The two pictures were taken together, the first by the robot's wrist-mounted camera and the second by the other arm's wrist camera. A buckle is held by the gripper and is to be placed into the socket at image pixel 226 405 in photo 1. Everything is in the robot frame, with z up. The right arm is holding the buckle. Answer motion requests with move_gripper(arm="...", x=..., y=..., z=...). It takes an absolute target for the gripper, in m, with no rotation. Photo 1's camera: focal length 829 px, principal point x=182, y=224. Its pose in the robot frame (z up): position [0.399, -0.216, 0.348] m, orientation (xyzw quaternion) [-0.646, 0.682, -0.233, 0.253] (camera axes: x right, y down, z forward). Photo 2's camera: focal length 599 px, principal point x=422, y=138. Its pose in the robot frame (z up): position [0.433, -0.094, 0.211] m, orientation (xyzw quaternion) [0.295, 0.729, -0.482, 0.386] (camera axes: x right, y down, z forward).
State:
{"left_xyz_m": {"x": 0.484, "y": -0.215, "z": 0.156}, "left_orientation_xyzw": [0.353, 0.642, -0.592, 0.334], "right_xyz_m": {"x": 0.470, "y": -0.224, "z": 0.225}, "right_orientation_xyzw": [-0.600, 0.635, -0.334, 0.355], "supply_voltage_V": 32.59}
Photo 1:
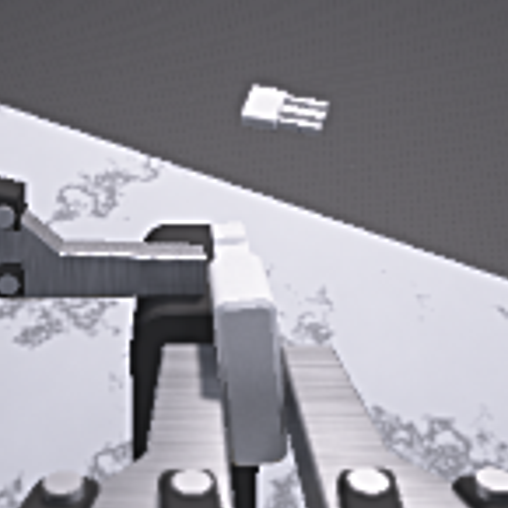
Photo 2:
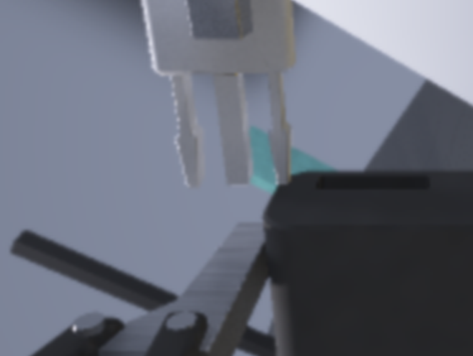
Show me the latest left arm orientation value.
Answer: [0.353, 0.642, -0.592, 0.334]
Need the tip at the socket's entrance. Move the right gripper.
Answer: move_gripper(arm="right", x=0.454, y=-0.222, z=0.199)
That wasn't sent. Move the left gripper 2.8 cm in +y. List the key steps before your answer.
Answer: Now at {"x": 0.484, "y": -0.215, "z": 0.156}
Move by {"x": 0.000, "y": 0.028, "z": 0.000}
x: 0.484 + 0.000 = 0.484
y: -0.215 + 0.028 = -0.187
z: 0.156 + 0.000 = 0.156
So: move_gripper(arm="left", x=0.484, y=-0.187, z=0.156)
